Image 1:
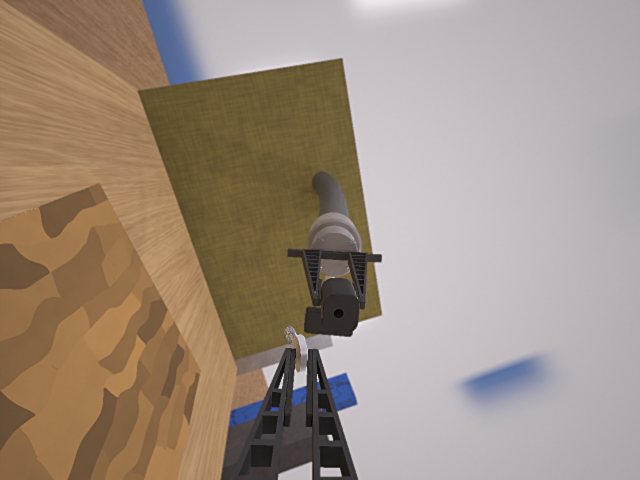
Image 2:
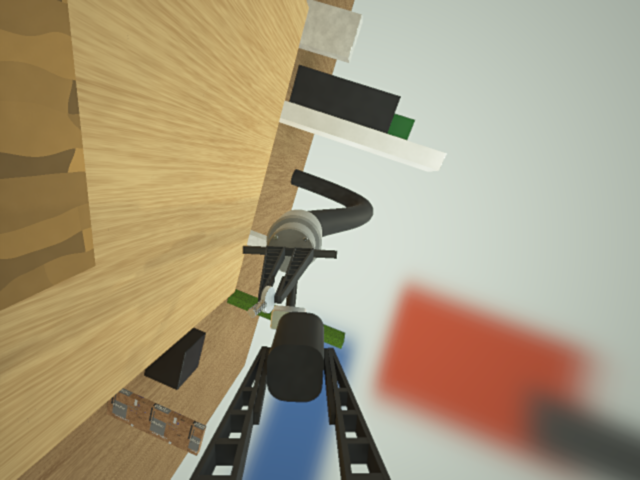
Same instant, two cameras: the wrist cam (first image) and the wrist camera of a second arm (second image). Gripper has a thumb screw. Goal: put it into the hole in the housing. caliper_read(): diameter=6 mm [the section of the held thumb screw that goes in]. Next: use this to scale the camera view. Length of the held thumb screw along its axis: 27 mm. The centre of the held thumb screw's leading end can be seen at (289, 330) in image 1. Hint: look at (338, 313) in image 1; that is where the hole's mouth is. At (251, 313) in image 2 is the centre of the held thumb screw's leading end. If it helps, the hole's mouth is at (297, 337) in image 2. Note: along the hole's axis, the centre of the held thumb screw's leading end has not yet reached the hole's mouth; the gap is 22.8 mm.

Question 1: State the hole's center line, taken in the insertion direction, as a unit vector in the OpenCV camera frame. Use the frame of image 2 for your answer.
[-0.01, 0.23, -0.97]

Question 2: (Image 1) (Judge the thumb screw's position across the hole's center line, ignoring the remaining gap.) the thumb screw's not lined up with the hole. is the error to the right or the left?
to the left

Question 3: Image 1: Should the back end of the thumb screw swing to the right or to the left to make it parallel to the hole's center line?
left

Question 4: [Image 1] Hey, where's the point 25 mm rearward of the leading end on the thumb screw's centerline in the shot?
(302, 359)

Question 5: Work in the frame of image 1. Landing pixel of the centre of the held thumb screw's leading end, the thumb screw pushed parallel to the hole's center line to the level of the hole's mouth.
(291, 311)

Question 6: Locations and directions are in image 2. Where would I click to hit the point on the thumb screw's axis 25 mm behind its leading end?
(271, 296)

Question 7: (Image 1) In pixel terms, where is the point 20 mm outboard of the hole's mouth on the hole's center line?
(342, 330)

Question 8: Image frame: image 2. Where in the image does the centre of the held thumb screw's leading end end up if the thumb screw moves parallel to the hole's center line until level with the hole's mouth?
(240, 334)

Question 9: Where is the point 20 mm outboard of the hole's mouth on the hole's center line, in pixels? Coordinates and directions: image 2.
(300, 317)

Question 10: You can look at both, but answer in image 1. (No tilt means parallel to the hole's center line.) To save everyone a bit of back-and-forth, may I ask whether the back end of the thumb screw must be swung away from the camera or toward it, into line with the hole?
Toward

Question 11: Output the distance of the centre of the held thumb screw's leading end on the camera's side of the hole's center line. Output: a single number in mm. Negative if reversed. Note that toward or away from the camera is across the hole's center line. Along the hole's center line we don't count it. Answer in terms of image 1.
3.0
